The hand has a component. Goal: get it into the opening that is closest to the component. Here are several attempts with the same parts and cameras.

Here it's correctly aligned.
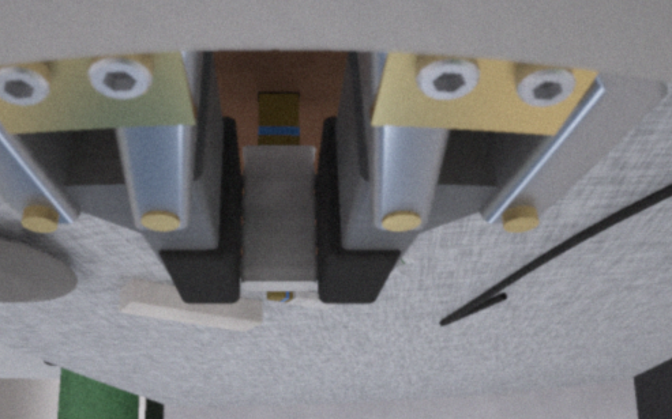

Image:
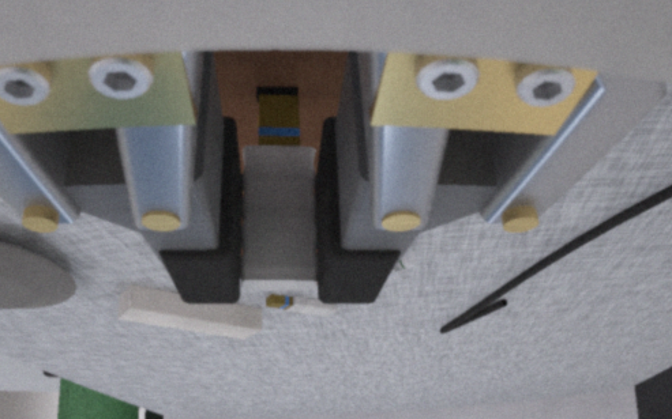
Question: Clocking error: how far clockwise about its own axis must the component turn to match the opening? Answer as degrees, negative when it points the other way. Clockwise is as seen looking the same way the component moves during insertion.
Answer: -3
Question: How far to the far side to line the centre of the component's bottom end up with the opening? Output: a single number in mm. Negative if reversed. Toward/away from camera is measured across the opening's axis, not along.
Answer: -1
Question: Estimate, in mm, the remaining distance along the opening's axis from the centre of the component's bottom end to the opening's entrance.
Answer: 1 mm

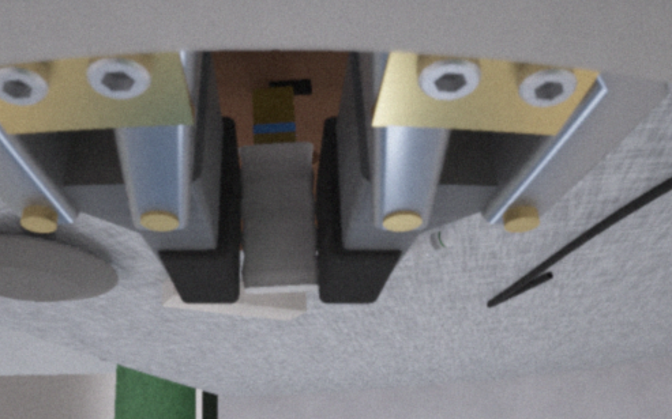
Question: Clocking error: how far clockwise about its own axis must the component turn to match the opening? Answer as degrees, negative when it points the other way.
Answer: -2
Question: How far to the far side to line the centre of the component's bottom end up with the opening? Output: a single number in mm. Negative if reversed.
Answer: 0
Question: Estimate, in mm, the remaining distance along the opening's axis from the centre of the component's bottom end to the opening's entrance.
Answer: 1 mm
